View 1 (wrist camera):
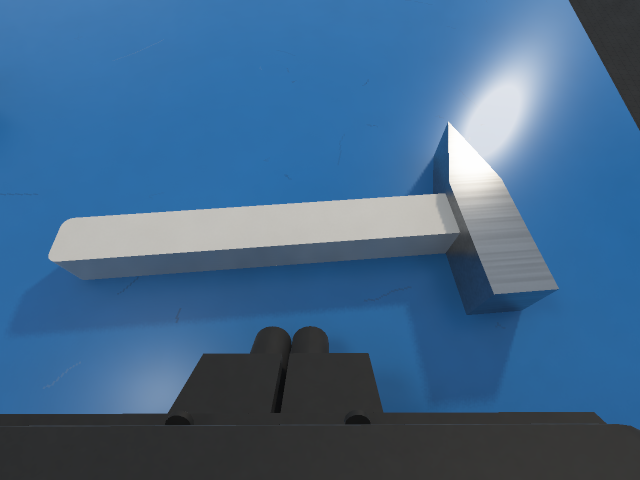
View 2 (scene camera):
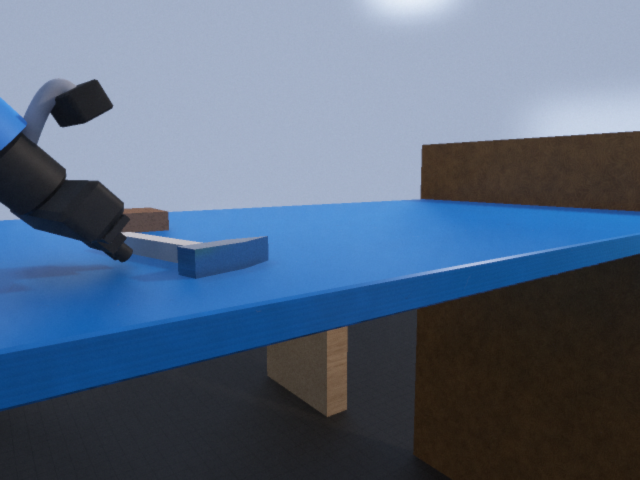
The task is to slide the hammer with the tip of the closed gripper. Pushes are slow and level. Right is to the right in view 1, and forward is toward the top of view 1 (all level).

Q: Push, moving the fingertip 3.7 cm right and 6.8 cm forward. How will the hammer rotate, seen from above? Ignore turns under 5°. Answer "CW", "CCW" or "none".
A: CW
